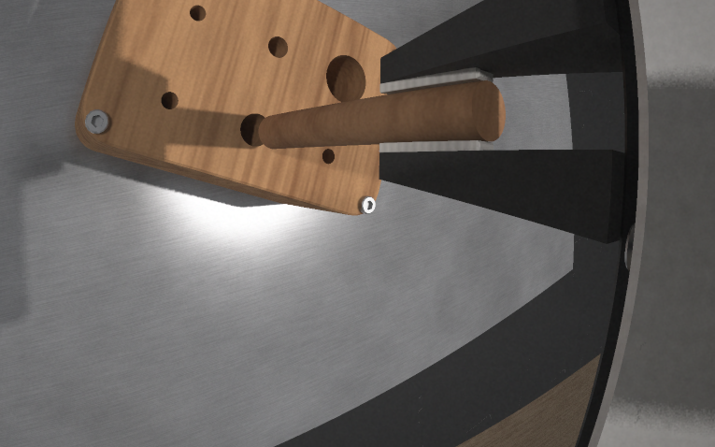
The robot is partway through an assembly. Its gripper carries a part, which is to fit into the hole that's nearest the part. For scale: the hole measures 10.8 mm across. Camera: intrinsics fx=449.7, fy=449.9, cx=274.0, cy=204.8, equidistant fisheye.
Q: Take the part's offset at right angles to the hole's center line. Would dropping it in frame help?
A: No
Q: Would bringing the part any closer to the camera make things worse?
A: No
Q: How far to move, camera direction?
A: 2.1 mm toward the camera.
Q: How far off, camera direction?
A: 2.1 mm too far from the camera.
